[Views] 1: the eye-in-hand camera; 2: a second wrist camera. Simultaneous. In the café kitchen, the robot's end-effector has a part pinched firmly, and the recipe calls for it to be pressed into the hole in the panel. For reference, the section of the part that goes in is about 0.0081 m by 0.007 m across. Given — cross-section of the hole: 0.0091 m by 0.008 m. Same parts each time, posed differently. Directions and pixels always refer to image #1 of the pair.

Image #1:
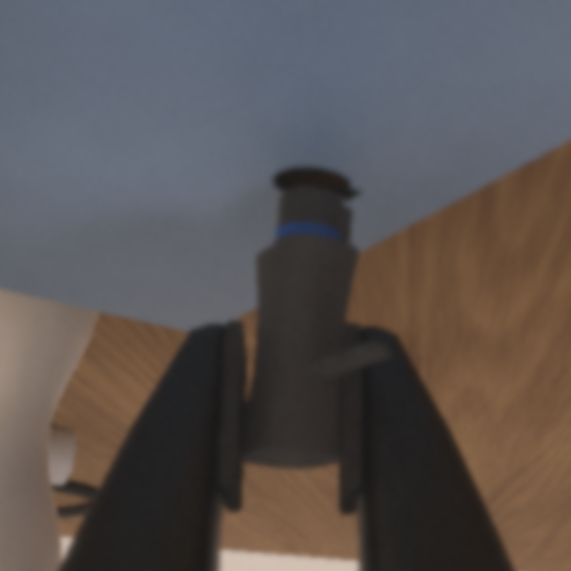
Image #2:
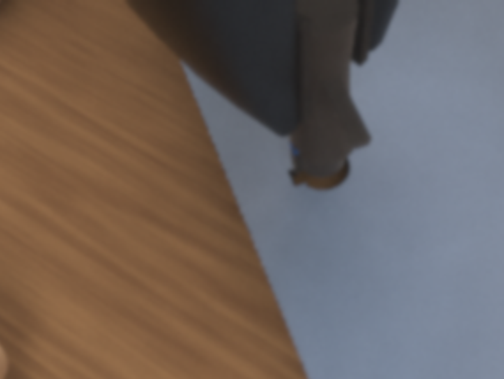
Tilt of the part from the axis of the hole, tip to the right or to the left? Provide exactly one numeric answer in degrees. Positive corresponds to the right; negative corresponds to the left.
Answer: 0
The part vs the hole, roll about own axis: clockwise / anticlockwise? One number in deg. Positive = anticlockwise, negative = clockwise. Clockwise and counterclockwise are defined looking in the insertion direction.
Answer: 0
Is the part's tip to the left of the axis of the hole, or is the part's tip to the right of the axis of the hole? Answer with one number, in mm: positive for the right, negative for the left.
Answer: 0
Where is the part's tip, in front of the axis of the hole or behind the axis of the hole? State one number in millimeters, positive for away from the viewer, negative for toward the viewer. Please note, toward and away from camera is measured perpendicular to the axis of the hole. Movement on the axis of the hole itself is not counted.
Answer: 0
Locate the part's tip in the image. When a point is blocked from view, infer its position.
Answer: (311, 199)
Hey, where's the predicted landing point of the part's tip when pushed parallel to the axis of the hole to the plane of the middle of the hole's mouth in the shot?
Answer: (312, 184)
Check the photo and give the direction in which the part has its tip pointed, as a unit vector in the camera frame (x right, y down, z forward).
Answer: [0.09, -0.95, 0.28]

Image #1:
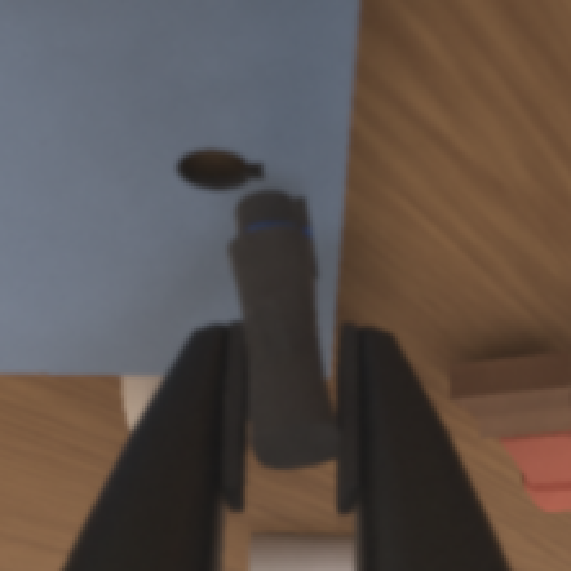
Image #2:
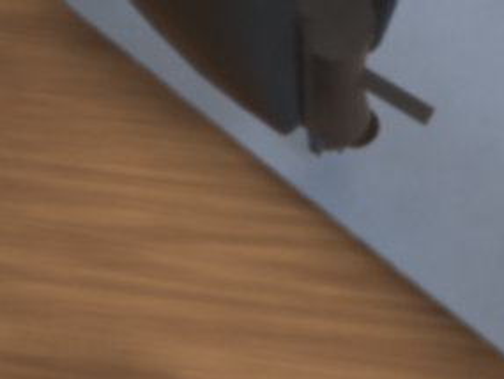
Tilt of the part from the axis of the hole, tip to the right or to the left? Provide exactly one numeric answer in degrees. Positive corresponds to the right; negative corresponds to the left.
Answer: -8
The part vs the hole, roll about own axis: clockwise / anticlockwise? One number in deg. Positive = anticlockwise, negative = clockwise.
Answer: 8
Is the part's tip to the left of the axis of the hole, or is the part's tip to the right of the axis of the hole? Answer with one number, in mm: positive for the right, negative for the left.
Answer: 6
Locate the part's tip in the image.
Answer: (265, 207)
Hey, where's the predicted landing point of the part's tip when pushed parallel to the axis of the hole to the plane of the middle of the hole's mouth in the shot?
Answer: (266, 172)
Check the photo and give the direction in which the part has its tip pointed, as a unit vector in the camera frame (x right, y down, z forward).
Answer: [-0.12, -0.89, 0.45]

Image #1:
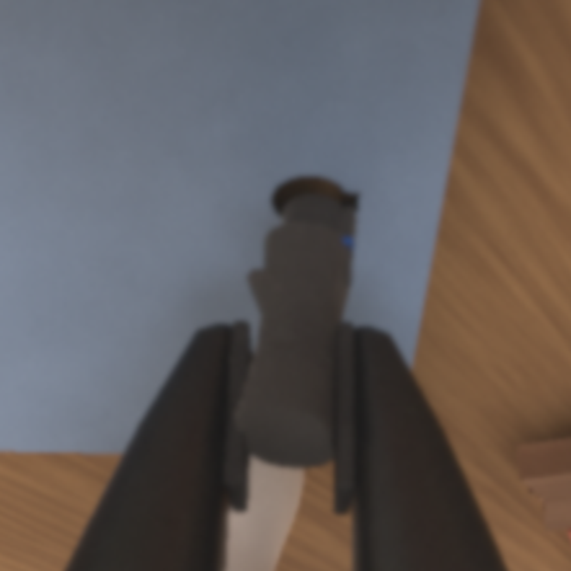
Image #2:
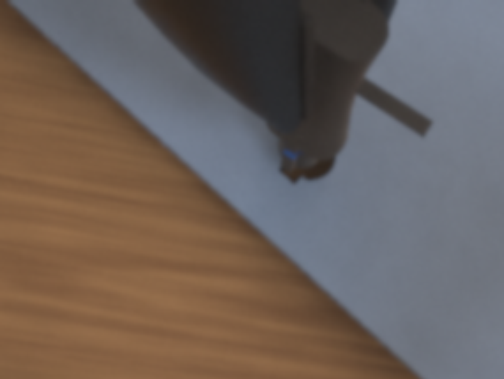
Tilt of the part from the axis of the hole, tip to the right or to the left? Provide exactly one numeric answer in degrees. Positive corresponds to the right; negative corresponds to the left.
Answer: 5
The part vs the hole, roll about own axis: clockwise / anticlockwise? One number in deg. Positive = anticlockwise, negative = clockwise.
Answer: 11
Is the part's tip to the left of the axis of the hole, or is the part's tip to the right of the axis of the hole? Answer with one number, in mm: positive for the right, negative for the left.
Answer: 1
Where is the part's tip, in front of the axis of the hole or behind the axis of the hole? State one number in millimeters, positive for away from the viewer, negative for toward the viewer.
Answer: 2
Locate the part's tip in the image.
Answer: (315, 213)
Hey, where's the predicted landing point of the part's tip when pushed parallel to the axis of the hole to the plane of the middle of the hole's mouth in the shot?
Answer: (315, 210)
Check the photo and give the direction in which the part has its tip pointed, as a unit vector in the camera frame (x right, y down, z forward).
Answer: [0.12, -0.83, 0.54]
